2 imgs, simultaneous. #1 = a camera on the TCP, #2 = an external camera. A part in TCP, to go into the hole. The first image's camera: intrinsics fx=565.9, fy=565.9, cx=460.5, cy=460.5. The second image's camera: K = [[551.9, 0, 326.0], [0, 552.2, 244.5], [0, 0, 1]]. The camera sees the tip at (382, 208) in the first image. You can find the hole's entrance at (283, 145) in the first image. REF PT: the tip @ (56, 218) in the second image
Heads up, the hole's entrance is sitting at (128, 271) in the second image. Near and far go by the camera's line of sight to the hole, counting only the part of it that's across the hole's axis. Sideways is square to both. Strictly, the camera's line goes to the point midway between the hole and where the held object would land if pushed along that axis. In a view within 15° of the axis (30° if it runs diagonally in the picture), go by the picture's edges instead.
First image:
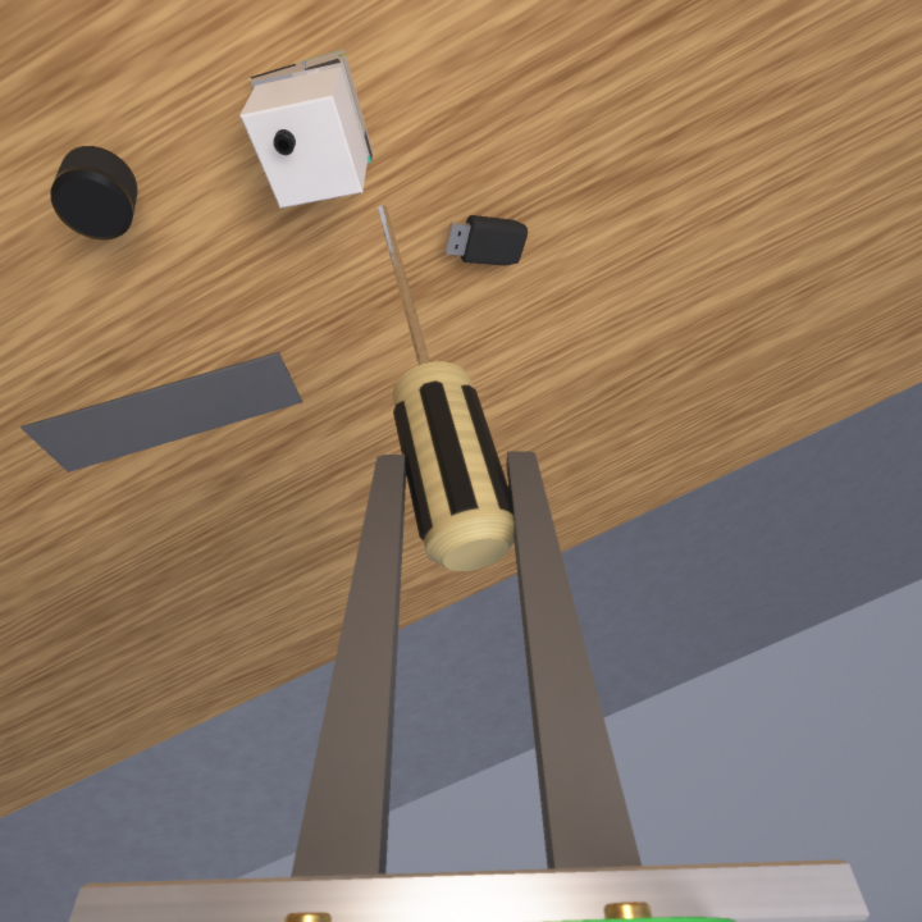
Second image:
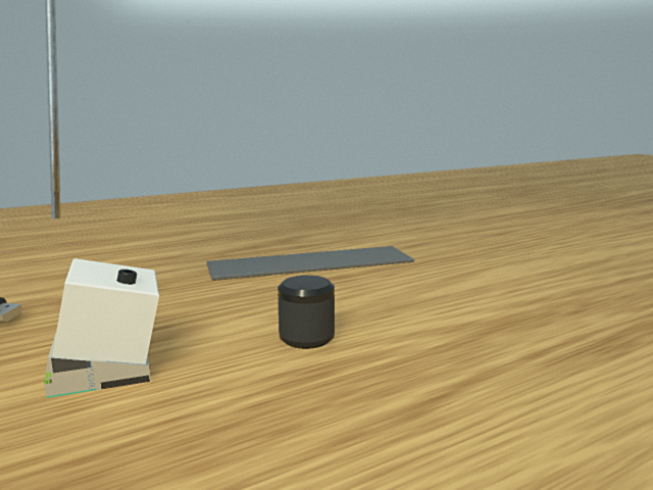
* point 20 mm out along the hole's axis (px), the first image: (272, 173)
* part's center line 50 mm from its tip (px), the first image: (408, 304)
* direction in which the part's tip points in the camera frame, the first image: [-0.23, -0.79, 0.56]
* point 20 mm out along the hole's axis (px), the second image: (138, 217)
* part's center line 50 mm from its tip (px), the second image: (52, 80)
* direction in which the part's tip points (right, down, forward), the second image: [-0.04, 0.99, 0.14]
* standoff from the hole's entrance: 10 mm
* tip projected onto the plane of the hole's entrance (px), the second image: (51, 244)
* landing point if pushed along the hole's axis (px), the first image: (384, 194)

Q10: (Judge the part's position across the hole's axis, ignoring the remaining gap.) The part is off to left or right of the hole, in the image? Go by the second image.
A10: Left

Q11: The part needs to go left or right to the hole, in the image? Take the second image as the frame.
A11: Right

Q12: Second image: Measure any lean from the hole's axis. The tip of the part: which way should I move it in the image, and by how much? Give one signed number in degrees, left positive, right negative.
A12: 10°

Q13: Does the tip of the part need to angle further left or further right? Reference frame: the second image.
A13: Further left

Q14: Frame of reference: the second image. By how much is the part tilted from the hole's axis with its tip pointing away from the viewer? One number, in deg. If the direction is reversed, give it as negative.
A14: -5

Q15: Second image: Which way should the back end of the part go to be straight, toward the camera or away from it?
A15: Toward the camera, by 5°.

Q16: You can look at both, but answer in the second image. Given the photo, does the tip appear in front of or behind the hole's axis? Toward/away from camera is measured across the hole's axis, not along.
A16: behind

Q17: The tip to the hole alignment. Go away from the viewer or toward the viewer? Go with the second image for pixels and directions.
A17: toward

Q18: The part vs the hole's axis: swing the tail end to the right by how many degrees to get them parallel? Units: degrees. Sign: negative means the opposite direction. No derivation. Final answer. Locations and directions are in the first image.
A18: -12
